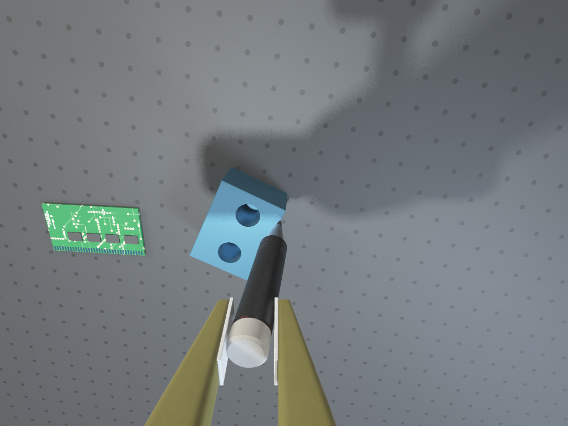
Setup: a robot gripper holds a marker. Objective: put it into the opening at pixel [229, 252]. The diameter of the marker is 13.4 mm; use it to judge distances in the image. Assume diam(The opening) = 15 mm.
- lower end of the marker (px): [279, 221]
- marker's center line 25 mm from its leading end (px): [274, 243]
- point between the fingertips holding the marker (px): [254, 308]
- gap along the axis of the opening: 13 mm
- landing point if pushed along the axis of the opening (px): [280, 212]
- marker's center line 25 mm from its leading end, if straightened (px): [277, 243]
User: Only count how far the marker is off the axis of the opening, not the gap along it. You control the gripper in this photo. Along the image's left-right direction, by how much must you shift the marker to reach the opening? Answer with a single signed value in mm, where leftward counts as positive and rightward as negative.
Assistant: +24 mm
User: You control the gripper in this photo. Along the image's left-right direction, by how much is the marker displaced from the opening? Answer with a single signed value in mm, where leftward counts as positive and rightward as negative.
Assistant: -24 mm
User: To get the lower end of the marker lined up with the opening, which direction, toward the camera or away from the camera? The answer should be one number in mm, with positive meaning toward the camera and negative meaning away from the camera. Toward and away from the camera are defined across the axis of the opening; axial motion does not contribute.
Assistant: -36
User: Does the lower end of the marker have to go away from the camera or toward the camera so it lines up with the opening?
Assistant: away
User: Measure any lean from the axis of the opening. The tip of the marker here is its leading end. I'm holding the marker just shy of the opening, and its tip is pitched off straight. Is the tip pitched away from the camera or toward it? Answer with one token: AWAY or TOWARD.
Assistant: TOWARD
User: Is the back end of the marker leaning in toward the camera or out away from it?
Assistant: away
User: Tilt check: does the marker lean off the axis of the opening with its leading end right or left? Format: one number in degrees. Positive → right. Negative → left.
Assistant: 3
